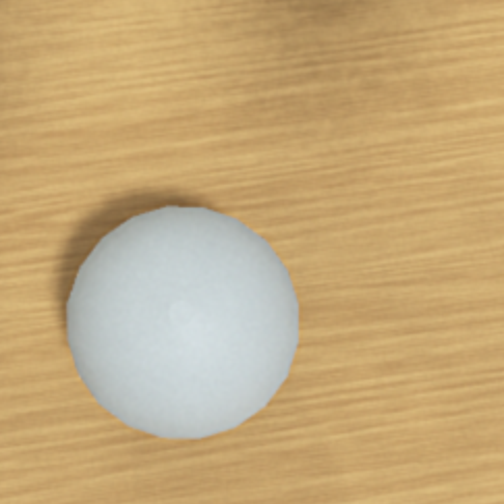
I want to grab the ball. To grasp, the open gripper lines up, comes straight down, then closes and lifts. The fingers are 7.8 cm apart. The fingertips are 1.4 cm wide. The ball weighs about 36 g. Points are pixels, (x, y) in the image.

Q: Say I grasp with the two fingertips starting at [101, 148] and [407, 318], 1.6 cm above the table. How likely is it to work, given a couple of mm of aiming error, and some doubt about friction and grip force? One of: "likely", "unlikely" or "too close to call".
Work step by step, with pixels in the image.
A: Way in: clear.
The fingers overlap it by 2.4 cm from their tips.
They meet a corner or a slope.
That's too steep for friction to hold.
Answer: unlikely
